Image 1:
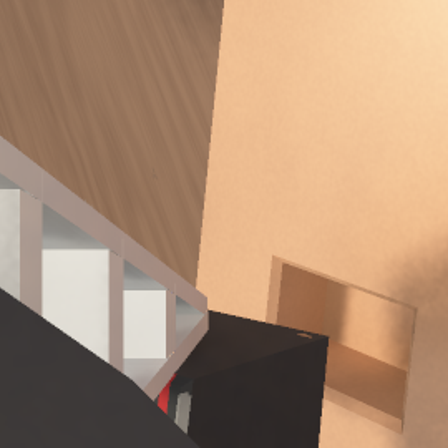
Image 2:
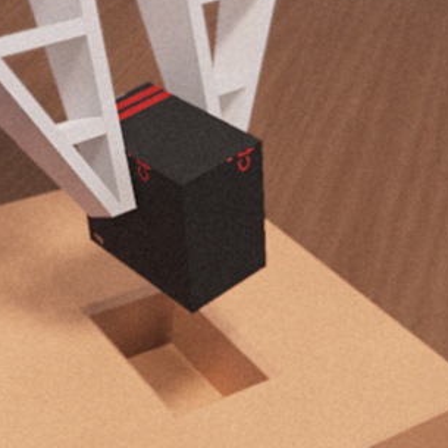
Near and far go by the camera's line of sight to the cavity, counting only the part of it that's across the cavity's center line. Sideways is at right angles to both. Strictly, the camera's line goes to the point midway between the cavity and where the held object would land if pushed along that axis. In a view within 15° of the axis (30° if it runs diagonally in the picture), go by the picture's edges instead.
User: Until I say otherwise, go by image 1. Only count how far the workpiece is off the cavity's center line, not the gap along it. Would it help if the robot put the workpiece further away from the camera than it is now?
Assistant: Yes
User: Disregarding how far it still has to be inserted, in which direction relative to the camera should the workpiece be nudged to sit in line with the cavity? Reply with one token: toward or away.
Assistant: away
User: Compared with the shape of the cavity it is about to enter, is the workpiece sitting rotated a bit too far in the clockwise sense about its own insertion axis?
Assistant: No
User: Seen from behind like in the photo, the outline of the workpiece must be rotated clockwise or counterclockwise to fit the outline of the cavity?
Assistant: clockwise
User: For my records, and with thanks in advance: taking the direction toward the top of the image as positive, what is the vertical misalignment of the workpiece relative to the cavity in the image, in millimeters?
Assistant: +0.6 mm
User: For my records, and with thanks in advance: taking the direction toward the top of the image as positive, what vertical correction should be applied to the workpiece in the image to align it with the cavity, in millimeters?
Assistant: -0.6 mm
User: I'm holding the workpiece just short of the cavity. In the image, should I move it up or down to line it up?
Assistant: down
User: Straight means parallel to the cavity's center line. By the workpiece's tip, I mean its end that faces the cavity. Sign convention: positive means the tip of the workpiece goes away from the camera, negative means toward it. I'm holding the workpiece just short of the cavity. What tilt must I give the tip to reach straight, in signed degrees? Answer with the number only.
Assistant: -6
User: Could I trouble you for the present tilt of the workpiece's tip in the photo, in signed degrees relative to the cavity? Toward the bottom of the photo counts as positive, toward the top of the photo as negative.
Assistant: +7°
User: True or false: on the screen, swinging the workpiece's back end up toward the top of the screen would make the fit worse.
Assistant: True
